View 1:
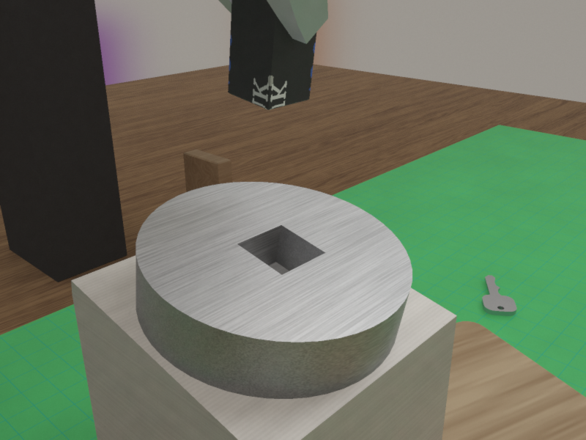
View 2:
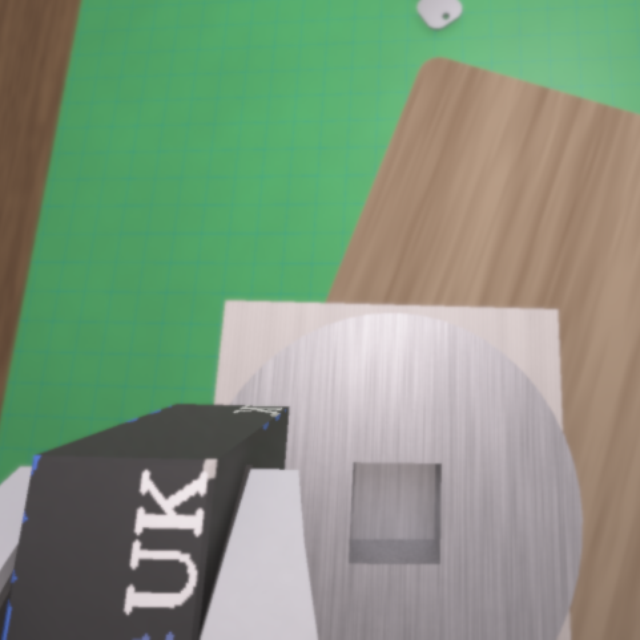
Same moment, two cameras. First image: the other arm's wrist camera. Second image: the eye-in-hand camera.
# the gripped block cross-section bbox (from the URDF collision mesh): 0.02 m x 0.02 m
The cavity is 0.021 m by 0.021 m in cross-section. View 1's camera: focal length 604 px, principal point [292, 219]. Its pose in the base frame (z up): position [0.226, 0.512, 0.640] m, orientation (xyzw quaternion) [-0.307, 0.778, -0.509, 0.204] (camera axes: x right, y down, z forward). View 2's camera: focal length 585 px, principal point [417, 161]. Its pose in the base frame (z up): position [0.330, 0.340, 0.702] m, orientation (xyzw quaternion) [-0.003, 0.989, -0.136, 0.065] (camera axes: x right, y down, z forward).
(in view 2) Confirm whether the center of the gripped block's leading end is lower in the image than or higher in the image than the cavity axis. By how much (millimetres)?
18.6 mm higher
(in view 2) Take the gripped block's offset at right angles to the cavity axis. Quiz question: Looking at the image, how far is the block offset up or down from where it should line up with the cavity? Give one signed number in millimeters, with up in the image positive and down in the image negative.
+18.6 mm
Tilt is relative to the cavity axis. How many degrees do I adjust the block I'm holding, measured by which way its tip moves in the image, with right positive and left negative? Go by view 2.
-3°
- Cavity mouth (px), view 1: [281, 248]
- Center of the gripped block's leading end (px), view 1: [268, 97]
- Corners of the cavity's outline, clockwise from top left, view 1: [237, 244], [281, 224], [325, 252], [281, 274]
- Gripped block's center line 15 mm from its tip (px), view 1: [272, 53]
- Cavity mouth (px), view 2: [396, 512]
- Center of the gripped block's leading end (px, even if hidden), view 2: [227, 466]
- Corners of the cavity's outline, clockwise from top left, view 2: [353, 462], [441, 463], [440, 564], [348, 563]
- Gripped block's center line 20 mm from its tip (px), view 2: [185, 500]
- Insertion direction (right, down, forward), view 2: [-0.06, 0.27, 0.96]
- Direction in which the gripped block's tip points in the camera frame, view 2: [-0.01, 0.26, 0.97]
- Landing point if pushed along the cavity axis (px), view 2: [269, 427]
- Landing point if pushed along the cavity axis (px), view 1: [257, 195]
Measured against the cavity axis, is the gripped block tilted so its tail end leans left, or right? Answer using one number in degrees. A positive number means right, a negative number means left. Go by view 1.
-2
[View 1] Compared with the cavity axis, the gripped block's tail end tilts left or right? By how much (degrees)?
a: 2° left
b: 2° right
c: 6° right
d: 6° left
a
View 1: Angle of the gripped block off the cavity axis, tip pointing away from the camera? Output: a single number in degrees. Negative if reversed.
-1
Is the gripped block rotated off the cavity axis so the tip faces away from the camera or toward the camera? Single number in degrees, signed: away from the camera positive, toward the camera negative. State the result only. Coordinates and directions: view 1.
-1
